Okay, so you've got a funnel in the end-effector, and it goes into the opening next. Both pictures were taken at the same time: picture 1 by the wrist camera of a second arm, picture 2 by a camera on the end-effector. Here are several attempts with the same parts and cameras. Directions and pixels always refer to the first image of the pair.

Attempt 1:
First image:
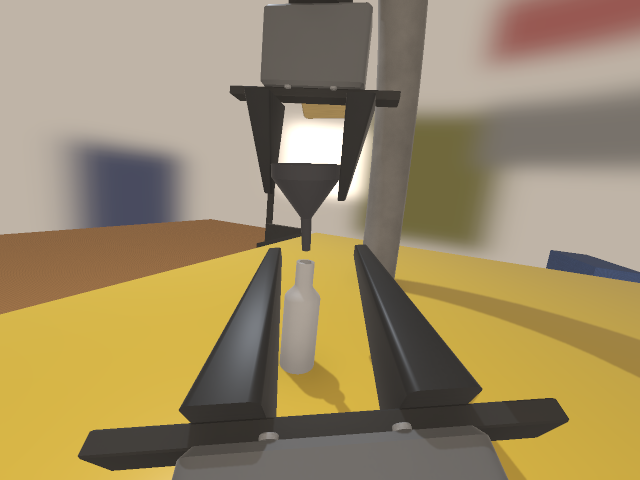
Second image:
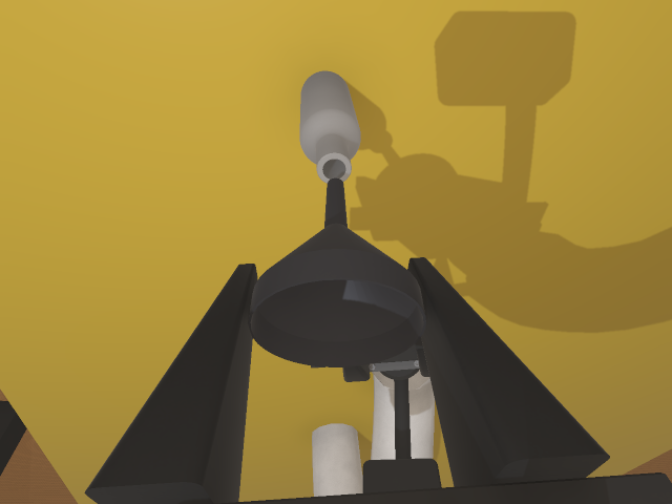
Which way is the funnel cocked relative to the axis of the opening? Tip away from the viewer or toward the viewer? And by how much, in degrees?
Away, 8°
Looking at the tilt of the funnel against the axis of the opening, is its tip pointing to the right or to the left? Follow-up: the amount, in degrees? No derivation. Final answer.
Right, 5°
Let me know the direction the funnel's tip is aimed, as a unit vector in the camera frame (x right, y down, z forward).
[-0.02, 0.95, 0.31]

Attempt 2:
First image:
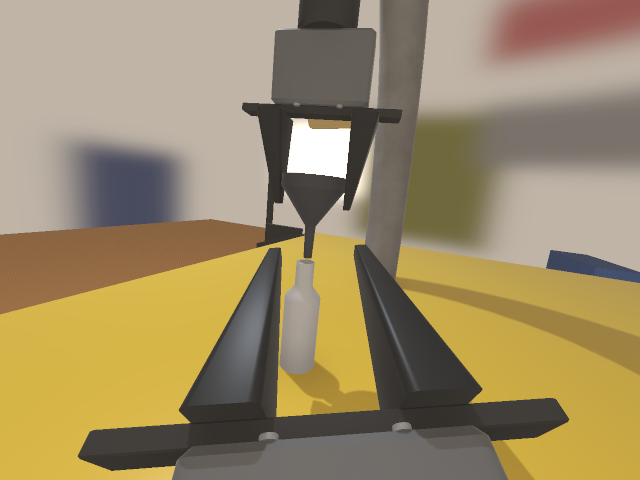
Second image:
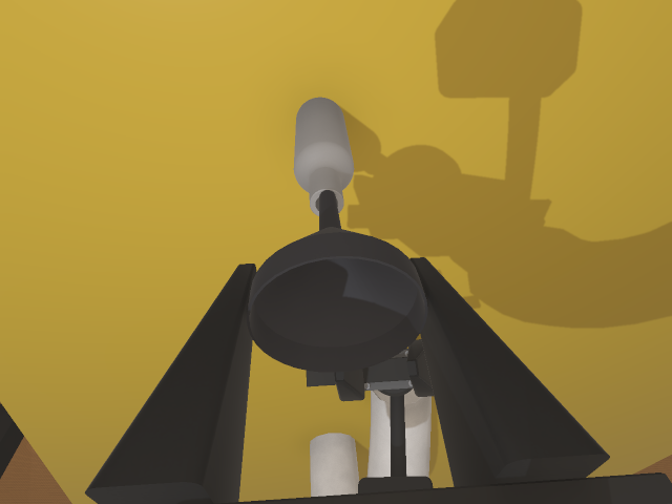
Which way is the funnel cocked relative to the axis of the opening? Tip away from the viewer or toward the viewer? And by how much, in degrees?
0°
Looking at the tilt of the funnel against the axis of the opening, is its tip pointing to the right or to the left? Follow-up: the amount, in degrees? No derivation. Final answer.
0°
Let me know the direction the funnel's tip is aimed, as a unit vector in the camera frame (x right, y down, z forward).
[-0.09, 0.98, 0.18]

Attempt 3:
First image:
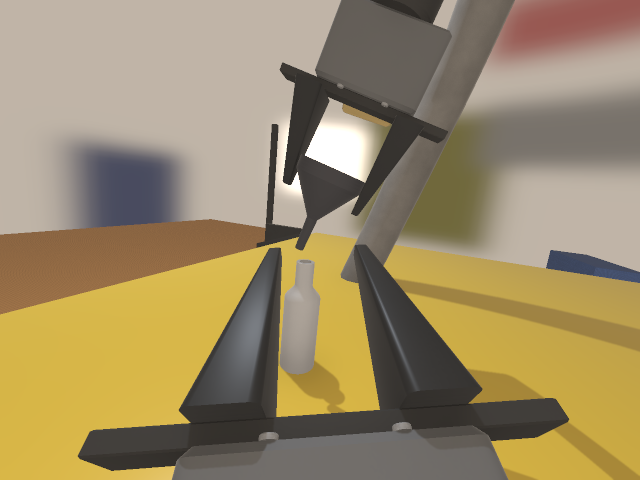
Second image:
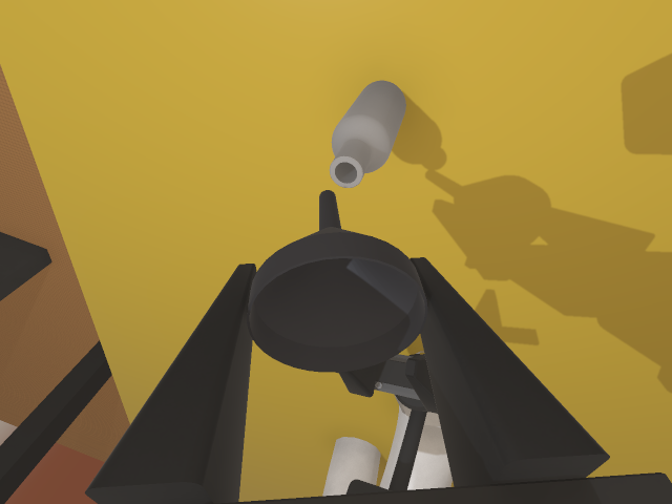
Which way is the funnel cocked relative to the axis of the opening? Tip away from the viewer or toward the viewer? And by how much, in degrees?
Away, 6°
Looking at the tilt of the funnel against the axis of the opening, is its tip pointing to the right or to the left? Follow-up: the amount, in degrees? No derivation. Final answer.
Left, 18°
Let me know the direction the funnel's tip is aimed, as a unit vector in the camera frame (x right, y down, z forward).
[-0.40, 0.88, 0.24]

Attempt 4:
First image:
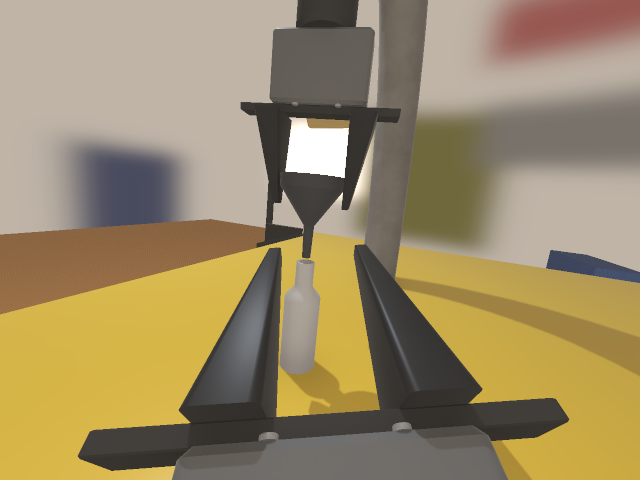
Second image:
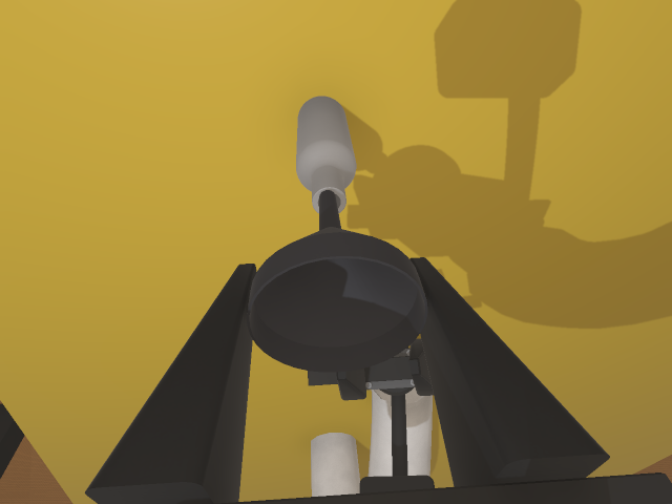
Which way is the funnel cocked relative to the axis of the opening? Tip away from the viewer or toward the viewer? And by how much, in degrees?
0°
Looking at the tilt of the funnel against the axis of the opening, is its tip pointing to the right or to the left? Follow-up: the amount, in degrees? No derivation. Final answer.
0°
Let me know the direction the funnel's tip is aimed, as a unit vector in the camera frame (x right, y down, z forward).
[-0.09, 0.98, 0.18]

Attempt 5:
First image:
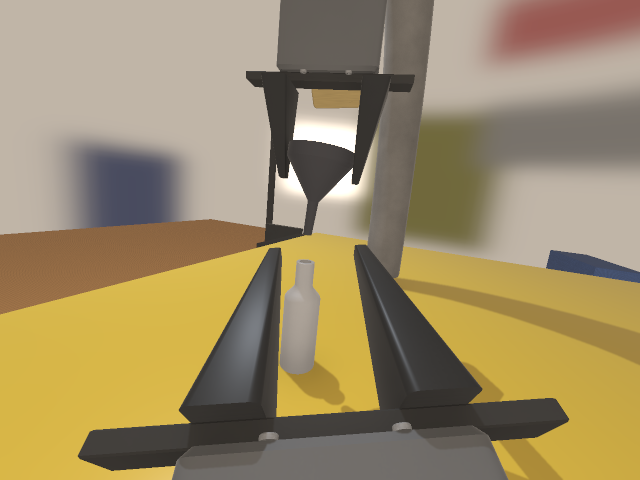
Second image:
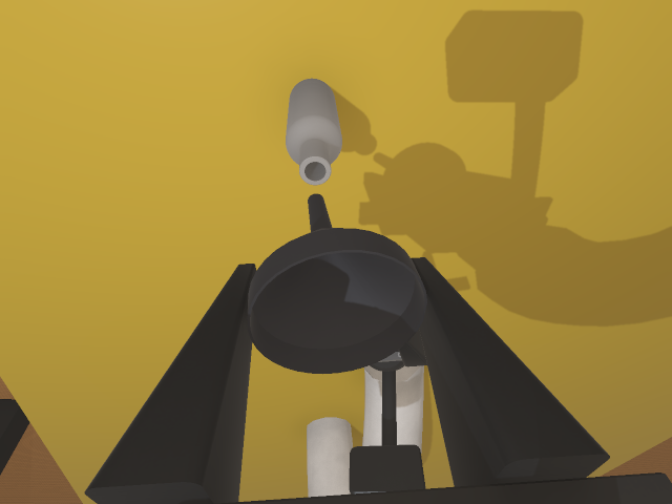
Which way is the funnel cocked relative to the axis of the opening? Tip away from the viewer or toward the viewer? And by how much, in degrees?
Toward, 1°
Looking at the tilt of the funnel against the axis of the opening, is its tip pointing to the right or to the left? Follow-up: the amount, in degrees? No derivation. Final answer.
Left, 5°
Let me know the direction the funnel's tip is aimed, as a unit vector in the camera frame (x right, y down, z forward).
[-0.18, 0.97, 0.15]
